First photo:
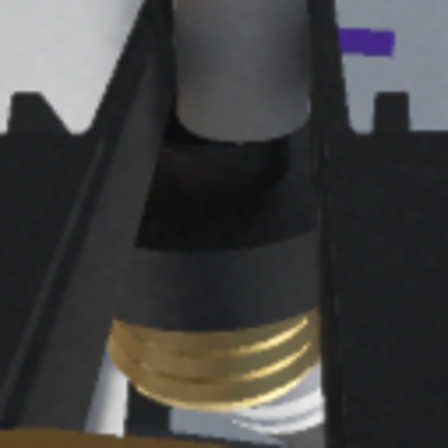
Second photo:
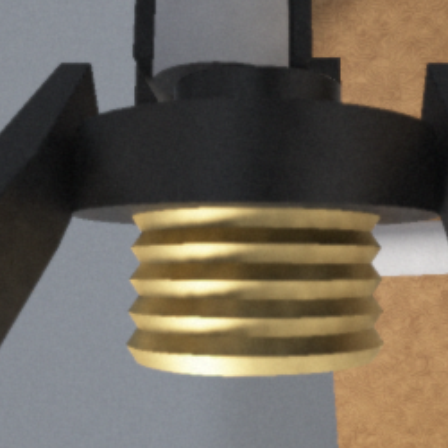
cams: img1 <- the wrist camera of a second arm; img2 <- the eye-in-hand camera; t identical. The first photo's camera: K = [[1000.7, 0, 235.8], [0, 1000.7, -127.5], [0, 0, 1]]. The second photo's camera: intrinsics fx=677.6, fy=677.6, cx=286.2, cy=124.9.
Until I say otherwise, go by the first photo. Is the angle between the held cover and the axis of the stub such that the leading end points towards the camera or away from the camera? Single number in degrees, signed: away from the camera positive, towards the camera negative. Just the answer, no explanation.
3
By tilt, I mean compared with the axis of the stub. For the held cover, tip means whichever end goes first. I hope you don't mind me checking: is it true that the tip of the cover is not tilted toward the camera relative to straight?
Yes
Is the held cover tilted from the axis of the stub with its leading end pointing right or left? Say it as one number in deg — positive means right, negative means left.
0
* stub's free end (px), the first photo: (244, 110)
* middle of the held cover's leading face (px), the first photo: (208, 115)
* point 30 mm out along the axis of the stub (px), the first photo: (248, 265)
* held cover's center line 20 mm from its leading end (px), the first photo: (213, 222)
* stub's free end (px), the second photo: (221, 83)
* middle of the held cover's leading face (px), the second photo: (258, 88)
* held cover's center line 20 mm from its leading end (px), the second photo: (257, 208)
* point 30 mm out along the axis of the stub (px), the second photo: (219, 267)
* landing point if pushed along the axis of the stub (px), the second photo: (258, 84)
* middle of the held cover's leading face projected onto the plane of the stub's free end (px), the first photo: (208, 111)
